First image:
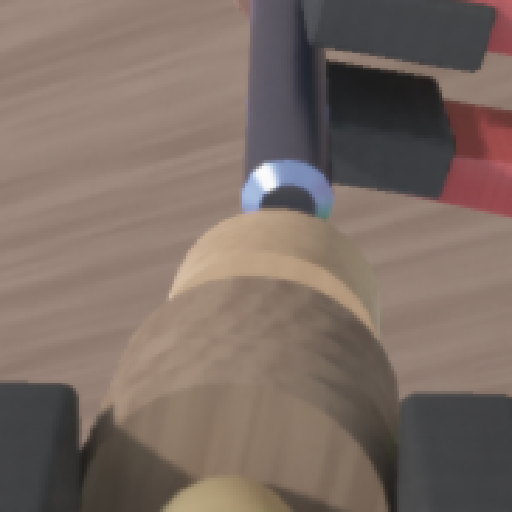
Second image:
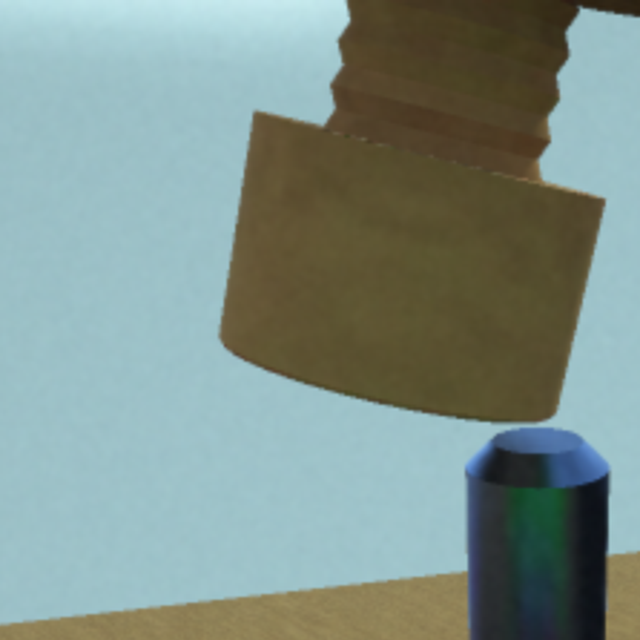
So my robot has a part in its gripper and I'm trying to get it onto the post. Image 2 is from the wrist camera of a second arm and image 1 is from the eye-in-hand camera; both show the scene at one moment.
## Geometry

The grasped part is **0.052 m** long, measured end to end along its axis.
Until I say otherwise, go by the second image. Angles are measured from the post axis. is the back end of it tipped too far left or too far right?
right
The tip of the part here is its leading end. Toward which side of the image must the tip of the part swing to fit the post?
Right
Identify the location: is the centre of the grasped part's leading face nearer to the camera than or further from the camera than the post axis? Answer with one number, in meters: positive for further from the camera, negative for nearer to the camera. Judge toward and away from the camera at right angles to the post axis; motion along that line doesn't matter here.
-0.0002
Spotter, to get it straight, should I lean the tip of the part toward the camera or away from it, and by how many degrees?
Away from the camera, 5.8°
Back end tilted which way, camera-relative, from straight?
Away from the camera.
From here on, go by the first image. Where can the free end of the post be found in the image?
[287, 209]
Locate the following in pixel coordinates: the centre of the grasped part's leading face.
[276, 307]
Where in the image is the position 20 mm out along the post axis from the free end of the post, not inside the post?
[287, 335]
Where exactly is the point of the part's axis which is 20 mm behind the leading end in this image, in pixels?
[258, 396]
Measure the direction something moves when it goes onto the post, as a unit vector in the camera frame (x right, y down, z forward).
[0.00, -0.52, 0.85]
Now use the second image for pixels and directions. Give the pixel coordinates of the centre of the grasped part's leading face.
[390, 377]
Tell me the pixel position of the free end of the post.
[537, 440]
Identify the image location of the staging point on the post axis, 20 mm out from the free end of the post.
[538, 81]
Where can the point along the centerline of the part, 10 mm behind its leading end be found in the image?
[424, 201]
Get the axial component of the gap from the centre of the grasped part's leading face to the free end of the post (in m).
0.0039 m
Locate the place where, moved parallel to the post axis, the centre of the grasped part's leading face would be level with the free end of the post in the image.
[393, 442]
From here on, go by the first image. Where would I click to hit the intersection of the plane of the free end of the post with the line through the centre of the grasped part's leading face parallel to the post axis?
[276, 284]
